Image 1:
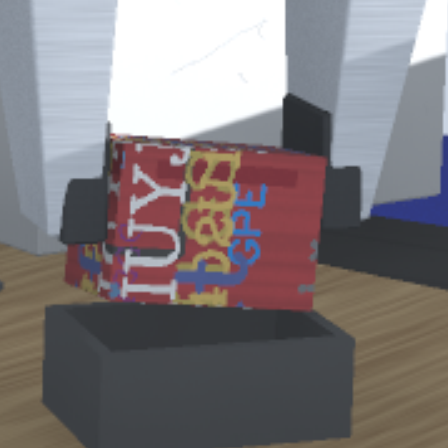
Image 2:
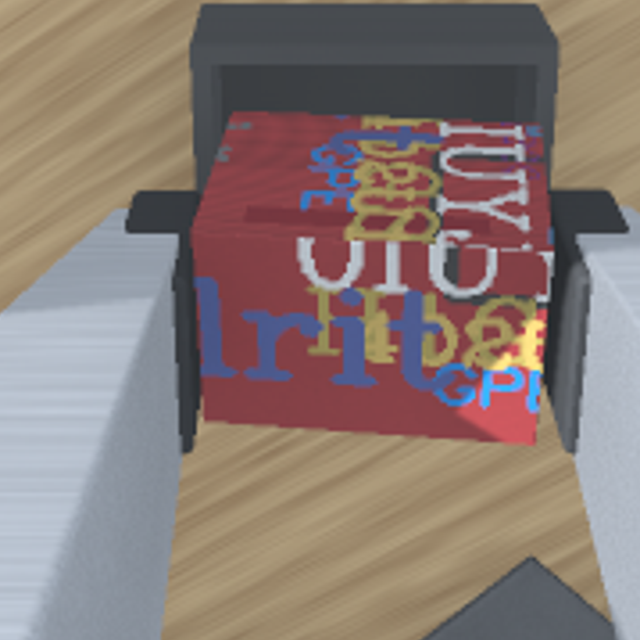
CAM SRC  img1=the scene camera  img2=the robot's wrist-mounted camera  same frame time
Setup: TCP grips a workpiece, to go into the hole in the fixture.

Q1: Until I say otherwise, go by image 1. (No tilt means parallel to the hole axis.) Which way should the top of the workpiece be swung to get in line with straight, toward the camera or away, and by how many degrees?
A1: Toward the camera, 9°
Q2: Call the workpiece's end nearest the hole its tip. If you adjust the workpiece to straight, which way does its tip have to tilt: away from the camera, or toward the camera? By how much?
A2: Away from the camera, 9 degrees
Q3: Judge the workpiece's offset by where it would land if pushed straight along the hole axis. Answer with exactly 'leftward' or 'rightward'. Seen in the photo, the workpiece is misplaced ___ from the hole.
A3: leftward
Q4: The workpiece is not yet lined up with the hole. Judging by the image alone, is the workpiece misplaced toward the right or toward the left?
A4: Toward the left
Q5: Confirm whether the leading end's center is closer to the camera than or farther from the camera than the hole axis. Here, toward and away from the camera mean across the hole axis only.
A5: Farther
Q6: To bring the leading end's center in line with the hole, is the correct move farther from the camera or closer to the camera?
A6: Closer
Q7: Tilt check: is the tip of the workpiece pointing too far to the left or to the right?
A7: left
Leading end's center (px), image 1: [186, 296]
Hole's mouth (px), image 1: [198, 321]
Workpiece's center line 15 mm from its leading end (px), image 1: [196, 197]
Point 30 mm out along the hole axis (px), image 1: [205, 125]
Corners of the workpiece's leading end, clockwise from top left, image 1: [63, 282], [259, 292], [311, 311], [108, 301]
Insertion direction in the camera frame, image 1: [-0.05, 0.99, 0.10]
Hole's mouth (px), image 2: [372, 171]
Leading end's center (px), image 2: [382, 206]
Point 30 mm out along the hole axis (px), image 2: [388, 313]
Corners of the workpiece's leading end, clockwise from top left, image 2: [232, 110], [540, 123], [525, 298], [240, 281]
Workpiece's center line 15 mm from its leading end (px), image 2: [373, 290]
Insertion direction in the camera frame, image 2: [0.01, -0.36, 0.93]
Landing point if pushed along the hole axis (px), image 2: [381, 194]
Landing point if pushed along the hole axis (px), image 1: [186, 317]
